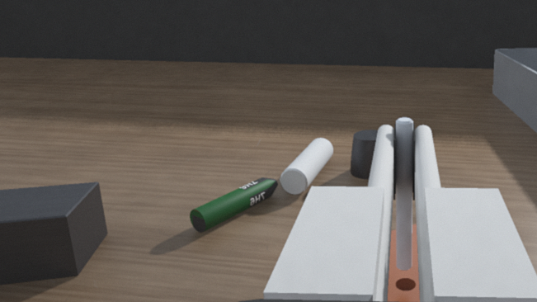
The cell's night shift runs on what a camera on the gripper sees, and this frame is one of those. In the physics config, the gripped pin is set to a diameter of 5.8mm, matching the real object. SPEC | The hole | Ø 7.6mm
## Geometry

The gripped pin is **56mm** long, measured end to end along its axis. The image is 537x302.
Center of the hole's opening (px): [405, 284]
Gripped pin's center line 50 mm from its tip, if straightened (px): [404, 137]
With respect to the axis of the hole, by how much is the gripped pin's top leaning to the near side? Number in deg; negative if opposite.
0
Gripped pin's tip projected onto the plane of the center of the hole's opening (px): [403, 283]
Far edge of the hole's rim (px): [405, 277]
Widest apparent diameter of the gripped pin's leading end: 12 px
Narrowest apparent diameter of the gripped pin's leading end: 7 px
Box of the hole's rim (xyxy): [395, 277, 415, 290]
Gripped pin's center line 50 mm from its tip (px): [404, 137]
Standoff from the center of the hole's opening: 7 mm
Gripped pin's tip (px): [404, 267]
